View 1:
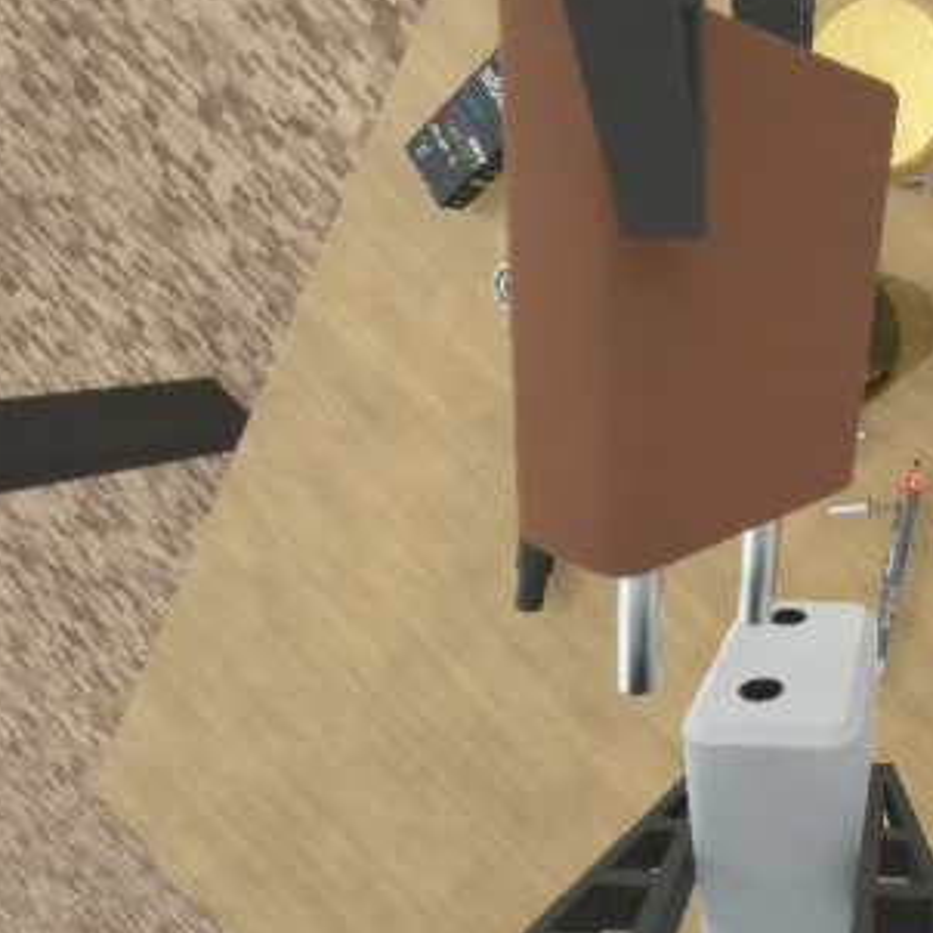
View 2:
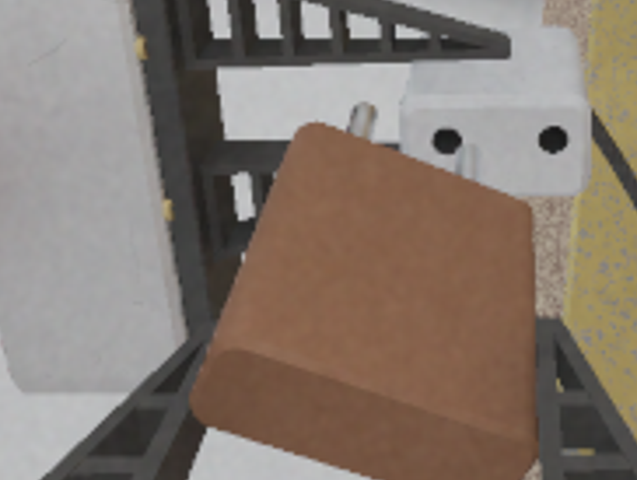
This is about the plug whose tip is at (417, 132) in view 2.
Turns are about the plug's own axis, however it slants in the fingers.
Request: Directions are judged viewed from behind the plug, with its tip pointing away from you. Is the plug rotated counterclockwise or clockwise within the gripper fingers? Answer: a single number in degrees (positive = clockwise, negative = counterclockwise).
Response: +26
